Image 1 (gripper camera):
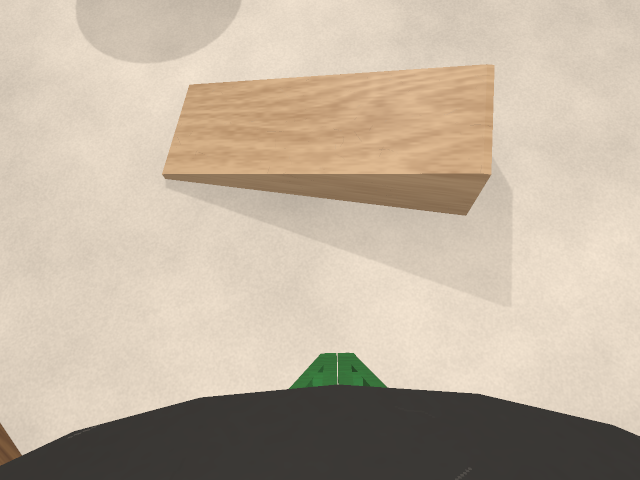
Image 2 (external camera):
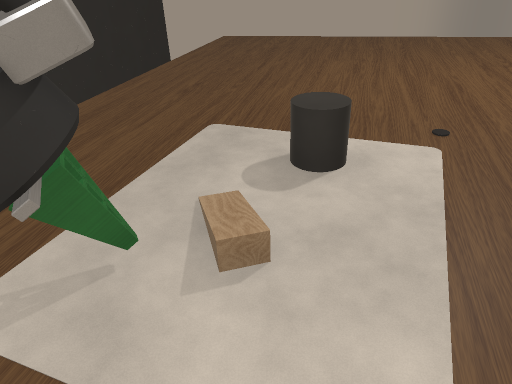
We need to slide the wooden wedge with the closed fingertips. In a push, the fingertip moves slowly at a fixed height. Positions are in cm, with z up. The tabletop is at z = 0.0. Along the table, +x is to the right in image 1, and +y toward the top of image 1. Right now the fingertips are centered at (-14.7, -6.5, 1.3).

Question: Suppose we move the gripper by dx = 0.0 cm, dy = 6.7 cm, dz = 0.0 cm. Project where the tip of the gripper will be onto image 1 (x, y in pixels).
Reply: (332, 130)

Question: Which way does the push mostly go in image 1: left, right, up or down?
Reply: up

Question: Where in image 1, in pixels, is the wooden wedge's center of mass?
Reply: (359, 138)

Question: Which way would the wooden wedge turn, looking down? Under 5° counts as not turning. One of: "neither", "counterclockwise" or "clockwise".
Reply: clockwise
